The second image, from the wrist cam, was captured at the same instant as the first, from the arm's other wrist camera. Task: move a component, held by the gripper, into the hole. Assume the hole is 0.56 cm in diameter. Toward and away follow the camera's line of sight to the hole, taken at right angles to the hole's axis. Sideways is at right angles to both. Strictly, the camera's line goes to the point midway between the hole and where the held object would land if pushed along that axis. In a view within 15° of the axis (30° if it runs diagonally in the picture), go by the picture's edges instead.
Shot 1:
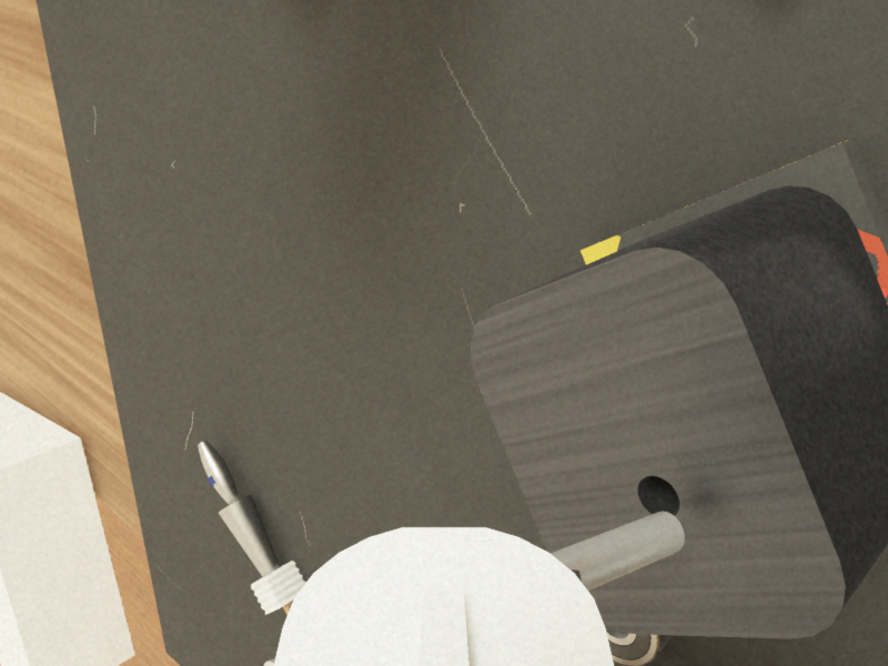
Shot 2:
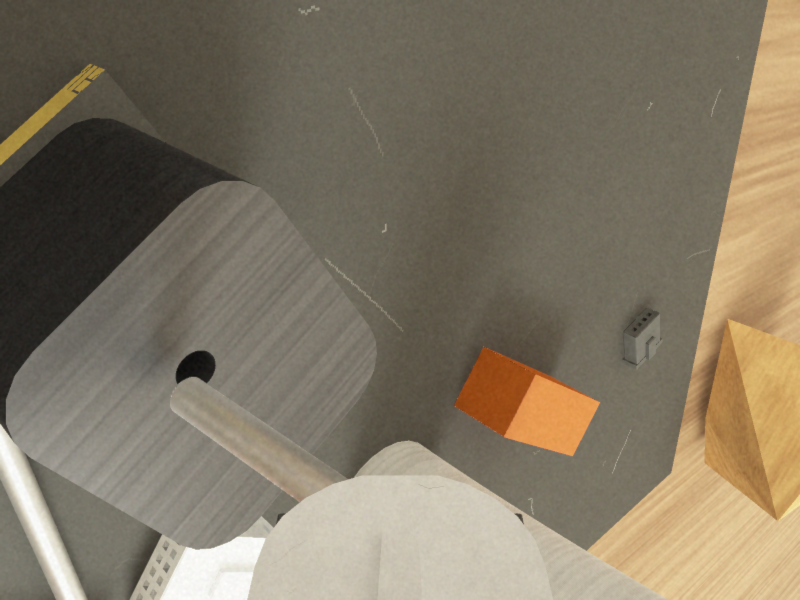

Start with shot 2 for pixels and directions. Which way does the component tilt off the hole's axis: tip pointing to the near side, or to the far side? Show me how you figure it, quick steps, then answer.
If it were straight, the component would be seen about 41° from end-on
It's seen about 53° from end-on
Its tail end leans 53 - 41 = 12° to the far side, so its tip points to the near side
Answer: Near side
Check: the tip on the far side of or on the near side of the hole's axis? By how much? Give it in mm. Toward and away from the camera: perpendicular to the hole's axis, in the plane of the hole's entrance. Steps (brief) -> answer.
Shot 2: tip at (182,392), hole at (196,370)
Shot 1: tip at (670,530), hole at (658,497)
Let g be the gap along the axis, d the offset away from shot 2's camera, and s the offset downward in shot 2
s ≈ 3.0 mm
In shot 2 it looks 0.5 mm out along the axis: 0.65 g + 0.76 d - 0.02 s = 0.5
In shot 1 it looks 1.5 mm out along the axis: 0.67 g - 0.33 d - 0.67 s = 1.5
Solving: g = 3.9 mm, d = -2.6 mm
Answer: 2.6 mm to the near side
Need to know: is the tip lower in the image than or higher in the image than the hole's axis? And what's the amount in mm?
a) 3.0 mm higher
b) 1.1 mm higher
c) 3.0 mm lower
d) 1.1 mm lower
c
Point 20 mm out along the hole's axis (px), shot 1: (560,581)
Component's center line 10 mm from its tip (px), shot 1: (610,555)
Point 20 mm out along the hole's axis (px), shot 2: (289,448)
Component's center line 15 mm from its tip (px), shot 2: (273,455)
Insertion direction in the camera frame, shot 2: [-0.68, -0.36, 0.64]
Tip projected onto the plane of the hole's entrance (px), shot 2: (166,378)
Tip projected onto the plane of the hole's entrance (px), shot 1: (687,515)
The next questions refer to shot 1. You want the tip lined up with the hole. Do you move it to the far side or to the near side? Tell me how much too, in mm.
1.4 mm to the far side
